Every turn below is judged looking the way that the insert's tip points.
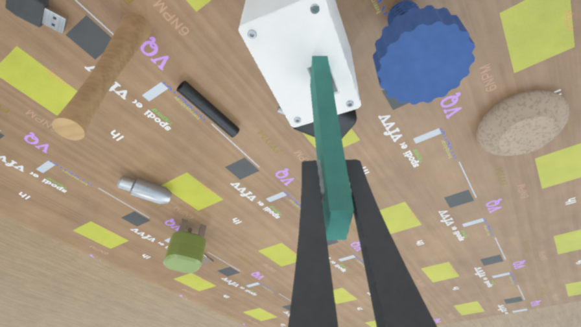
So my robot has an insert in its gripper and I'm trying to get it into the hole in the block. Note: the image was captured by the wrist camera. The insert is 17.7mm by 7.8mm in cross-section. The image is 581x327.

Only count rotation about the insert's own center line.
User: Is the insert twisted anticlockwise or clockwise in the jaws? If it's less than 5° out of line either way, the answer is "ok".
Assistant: ok
